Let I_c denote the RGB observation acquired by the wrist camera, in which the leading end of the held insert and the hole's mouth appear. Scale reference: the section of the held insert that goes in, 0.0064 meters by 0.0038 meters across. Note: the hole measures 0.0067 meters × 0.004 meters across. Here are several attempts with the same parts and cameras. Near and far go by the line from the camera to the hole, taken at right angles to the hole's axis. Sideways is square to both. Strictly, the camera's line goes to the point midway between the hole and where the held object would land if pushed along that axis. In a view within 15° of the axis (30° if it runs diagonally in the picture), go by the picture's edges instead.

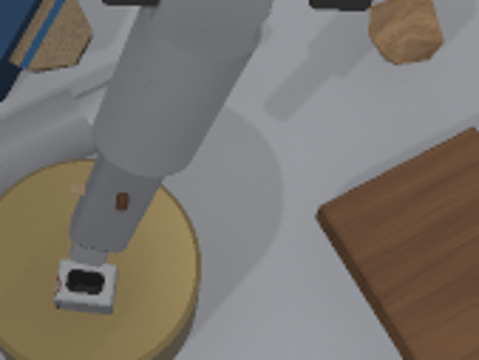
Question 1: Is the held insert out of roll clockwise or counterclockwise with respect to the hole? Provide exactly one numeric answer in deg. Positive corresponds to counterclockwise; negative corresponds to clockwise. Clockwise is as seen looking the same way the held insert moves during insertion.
0

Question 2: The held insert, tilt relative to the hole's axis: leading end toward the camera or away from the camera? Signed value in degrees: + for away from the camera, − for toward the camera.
-6

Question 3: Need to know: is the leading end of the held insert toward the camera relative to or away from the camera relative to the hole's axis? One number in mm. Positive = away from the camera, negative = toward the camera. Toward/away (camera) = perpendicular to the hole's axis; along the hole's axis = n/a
0.7

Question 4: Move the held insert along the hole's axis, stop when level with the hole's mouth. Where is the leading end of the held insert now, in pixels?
(90, 277)

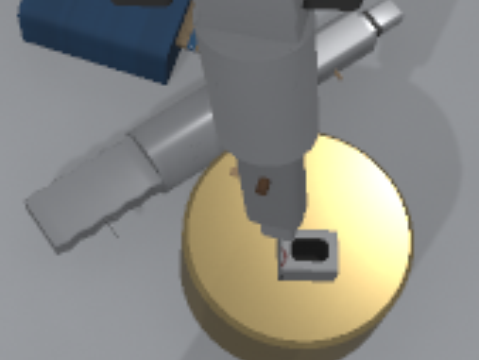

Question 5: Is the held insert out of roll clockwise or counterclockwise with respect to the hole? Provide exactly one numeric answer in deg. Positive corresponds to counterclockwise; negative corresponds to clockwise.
-16

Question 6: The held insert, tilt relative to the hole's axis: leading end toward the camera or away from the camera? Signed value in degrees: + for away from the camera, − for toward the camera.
0

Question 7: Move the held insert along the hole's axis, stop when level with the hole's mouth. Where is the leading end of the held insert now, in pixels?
(275, 241)

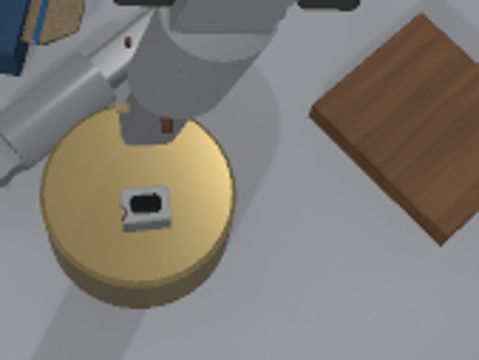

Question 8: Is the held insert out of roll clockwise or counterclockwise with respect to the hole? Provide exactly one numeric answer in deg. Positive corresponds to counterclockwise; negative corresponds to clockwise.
-4

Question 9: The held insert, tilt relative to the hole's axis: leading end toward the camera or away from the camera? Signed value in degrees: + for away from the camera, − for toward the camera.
9

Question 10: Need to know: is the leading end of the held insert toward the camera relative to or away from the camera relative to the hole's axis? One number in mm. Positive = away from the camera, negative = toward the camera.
-1.0

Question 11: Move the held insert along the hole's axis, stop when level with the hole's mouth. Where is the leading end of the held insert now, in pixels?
(141, 208)

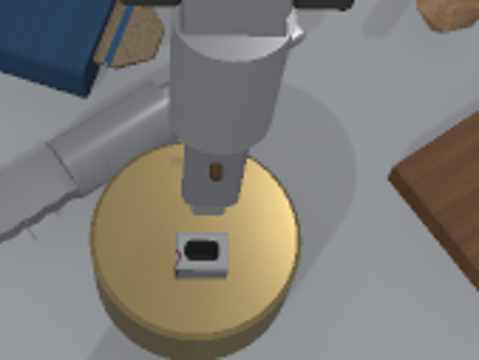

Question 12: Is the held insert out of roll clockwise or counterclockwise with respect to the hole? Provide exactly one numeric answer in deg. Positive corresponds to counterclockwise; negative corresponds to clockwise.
0

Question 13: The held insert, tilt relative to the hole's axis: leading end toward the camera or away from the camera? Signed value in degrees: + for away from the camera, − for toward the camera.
0

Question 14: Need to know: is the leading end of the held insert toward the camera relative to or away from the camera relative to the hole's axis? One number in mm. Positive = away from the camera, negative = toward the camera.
0.0

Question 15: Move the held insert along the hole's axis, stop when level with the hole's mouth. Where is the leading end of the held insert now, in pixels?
(202, 250)

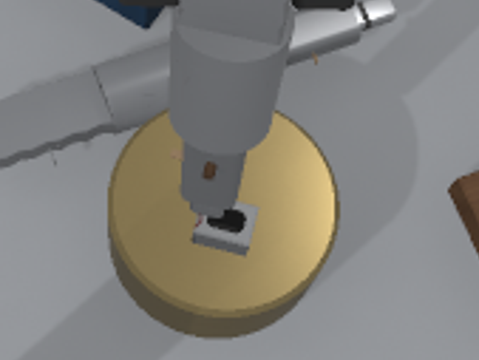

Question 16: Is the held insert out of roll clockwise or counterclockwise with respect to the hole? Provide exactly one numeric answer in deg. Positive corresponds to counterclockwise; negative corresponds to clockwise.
1

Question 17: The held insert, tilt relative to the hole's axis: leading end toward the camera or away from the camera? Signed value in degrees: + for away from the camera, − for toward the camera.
-2

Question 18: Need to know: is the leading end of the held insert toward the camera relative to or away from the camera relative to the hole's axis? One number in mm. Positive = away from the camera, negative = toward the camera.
0.5

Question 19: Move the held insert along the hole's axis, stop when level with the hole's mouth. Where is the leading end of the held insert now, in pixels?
(206, 211)

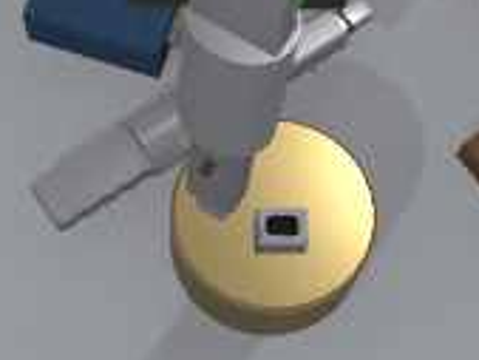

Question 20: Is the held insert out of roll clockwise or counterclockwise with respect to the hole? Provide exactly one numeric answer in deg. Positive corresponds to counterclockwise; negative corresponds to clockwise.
-32

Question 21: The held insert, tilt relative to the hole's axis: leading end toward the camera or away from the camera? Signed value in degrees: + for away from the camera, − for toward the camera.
-1

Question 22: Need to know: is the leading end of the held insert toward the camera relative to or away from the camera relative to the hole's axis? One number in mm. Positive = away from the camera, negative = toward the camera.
-9.5

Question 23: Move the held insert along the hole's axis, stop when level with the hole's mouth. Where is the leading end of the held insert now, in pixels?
(208, 253)

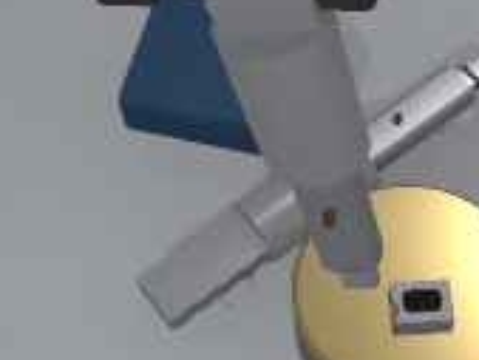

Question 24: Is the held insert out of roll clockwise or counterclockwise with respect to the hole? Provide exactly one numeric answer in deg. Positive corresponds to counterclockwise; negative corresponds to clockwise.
-6

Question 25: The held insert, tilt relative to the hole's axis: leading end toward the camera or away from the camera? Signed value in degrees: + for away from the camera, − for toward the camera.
-5

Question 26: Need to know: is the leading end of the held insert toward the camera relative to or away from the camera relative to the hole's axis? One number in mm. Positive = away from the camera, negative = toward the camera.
-2.7

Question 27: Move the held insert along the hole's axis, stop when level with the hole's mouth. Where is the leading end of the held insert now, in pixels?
(360, 306)

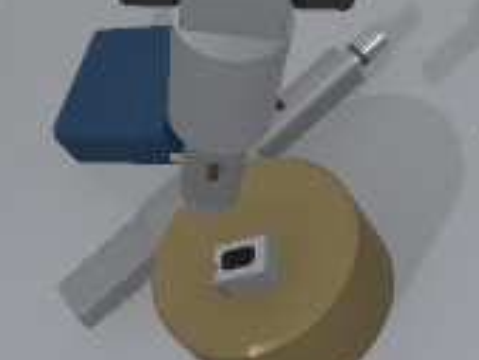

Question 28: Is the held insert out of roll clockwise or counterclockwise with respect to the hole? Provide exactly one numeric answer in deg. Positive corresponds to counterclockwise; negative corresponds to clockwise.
-7

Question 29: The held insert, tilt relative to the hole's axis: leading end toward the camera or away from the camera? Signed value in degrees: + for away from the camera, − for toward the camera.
29

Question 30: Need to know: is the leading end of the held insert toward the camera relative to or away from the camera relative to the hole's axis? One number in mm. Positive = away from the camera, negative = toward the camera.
3.6

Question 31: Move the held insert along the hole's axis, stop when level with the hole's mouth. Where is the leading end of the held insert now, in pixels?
(237, 239)
